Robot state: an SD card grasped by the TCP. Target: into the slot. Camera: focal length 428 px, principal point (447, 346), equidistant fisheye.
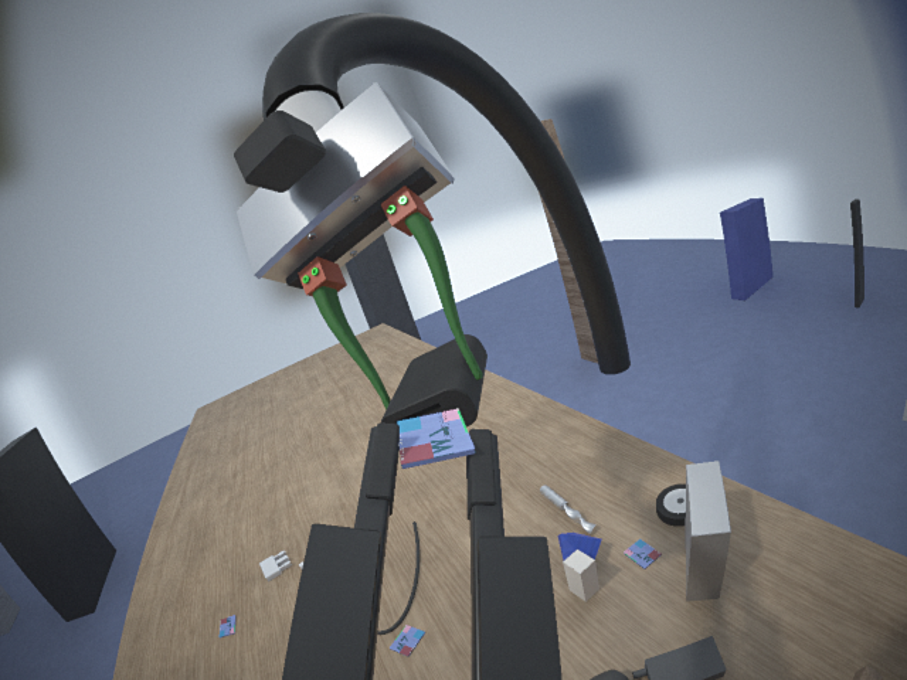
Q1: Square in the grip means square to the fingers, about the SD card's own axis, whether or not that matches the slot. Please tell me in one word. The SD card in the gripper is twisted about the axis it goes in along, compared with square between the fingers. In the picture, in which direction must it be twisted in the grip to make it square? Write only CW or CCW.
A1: CW

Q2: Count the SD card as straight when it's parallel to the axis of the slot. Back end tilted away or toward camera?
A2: toward

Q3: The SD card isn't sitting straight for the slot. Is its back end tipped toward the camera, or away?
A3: Toward

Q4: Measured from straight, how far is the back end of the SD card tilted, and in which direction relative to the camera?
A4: 15°, toward the camera

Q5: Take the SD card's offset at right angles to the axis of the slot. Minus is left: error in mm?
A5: 4.6 mm

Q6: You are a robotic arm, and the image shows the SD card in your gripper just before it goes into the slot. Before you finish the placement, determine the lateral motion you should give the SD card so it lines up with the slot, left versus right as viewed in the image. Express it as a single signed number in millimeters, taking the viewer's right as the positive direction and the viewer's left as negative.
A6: -4.6 mm

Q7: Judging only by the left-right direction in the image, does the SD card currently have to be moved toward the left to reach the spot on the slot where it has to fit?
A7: Yes

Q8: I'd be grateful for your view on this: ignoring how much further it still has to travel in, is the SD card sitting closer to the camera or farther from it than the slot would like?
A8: closer

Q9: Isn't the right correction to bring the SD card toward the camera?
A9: No

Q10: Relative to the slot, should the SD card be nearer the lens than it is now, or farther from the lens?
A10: Farther

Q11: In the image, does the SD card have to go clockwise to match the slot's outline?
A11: No.

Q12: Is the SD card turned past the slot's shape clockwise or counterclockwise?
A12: clockwise

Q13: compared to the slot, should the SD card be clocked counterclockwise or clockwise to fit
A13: counterclockwise

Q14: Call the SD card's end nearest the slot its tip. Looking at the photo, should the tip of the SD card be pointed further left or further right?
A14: It should be pointed further right.

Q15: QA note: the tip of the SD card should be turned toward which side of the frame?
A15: Right

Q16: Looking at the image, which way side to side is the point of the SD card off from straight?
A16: Left
